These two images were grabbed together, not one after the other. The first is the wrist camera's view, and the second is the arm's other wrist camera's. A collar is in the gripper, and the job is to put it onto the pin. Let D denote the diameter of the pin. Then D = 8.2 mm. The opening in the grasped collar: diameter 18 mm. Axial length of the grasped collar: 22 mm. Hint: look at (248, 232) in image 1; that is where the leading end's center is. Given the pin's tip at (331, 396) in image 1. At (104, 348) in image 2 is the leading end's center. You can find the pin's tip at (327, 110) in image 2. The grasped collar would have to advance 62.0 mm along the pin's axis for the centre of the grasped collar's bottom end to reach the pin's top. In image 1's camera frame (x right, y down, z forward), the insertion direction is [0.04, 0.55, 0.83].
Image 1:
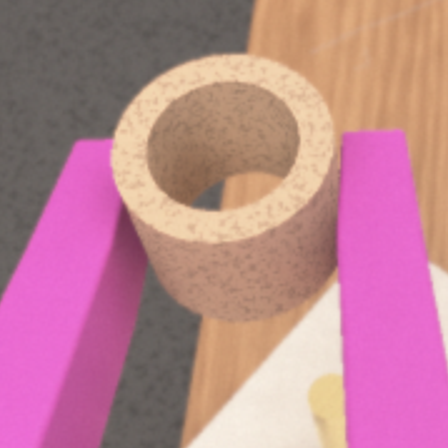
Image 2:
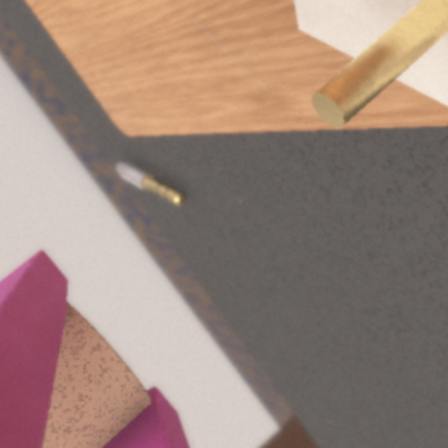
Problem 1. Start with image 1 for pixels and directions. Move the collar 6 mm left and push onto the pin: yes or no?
No. That move goes the wrong way. Shift the collar 6 mm right. Then push it straight on.
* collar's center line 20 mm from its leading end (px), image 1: (224, 151)
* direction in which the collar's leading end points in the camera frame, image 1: [0.04, 0.55, 0.83]
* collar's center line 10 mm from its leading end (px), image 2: (63, 385)
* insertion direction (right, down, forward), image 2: [0.75, -0.66, 0.12]
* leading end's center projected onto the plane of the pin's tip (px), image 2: (347, 133)
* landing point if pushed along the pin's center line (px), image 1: (299, 404)
